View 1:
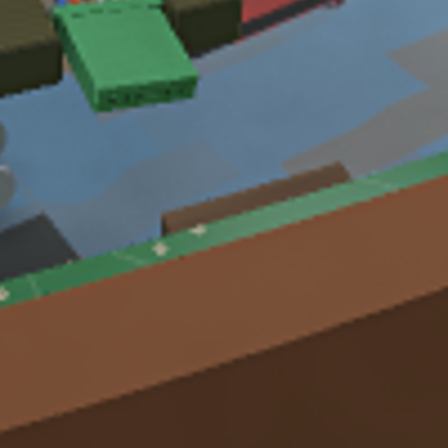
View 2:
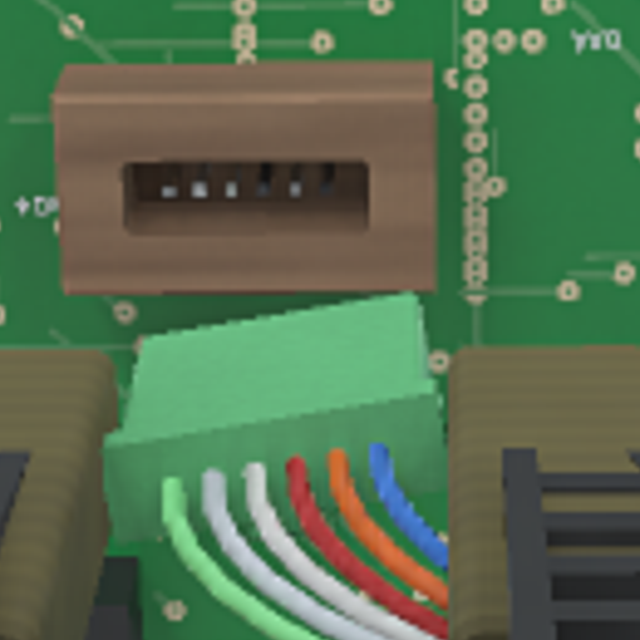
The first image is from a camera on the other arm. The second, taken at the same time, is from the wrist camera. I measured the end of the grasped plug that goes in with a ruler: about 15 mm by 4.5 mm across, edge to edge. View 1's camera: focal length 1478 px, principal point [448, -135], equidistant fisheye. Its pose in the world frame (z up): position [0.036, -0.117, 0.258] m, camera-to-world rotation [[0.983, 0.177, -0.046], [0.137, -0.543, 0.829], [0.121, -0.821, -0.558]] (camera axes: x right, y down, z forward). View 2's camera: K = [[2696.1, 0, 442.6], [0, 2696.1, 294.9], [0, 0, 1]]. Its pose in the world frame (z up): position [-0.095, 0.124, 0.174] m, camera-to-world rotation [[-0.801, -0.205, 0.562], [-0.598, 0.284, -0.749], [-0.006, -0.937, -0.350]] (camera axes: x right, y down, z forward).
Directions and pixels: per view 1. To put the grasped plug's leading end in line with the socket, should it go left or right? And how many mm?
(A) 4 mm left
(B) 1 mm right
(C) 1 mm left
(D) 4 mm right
D
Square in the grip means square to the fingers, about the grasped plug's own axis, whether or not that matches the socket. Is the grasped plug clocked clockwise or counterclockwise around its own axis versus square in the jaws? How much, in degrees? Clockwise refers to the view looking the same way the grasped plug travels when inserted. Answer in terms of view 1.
counterclockwise, 9°
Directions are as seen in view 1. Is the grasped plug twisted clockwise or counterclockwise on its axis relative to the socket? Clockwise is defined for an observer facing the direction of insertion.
counterclockwise
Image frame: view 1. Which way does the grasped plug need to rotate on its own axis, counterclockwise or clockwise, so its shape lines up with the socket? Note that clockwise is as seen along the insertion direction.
clockwise
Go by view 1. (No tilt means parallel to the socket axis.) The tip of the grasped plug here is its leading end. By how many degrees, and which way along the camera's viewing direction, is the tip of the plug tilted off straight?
3° away from the camera
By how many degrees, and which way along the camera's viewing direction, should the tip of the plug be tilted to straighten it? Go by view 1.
3° toward the camera
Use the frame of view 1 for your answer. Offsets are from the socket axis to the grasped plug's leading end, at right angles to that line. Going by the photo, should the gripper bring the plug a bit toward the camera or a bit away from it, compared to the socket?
A bit away from the camera, 1 mm.
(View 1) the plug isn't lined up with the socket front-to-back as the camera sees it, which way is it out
forward, toward the camera
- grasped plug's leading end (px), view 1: [147, 95]
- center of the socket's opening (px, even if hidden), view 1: [249, 221]
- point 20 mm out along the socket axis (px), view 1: [188, 116]
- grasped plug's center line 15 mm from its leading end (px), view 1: [108, 23]
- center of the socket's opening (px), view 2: [246, 198]
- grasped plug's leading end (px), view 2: [286, 352]
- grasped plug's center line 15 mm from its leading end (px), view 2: [276, 453]
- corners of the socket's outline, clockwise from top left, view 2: [120, 161], [368, 159], [369, 234], [124, 236]
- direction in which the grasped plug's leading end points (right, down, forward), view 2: [-0.02, -0.31, 0.95]
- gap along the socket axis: 26 mm
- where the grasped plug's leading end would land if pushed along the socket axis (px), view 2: [304, 200]
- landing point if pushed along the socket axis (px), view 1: [221, 230]
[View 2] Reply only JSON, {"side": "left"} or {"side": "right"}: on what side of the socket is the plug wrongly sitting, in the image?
{"side": "right"}
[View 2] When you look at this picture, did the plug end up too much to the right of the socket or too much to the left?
right
